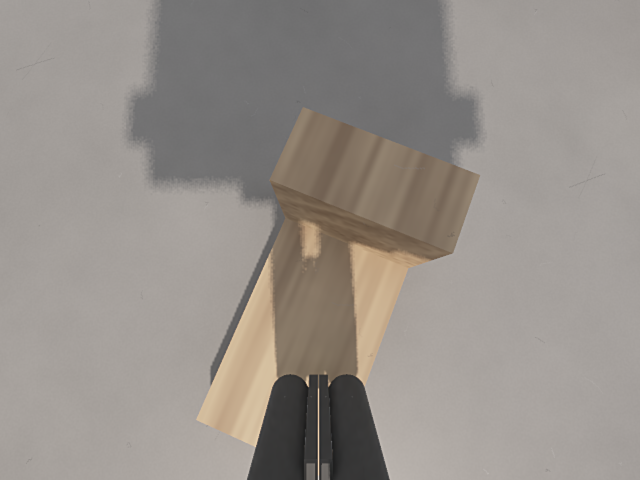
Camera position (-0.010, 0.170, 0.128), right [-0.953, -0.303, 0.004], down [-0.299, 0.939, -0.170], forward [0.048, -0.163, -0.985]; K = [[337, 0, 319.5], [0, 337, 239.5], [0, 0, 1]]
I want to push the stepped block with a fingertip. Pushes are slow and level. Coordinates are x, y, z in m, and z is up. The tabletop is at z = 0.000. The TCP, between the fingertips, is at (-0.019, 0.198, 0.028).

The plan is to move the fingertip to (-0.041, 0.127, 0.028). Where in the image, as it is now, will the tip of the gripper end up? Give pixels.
(457, 194)

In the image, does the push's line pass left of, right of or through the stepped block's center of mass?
Right of it

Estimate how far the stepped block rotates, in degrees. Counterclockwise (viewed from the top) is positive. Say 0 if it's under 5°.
32

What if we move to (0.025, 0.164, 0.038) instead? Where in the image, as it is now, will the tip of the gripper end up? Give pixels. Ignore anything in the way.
(201, 238)

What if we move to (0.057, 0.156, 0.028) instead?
(125, 188)
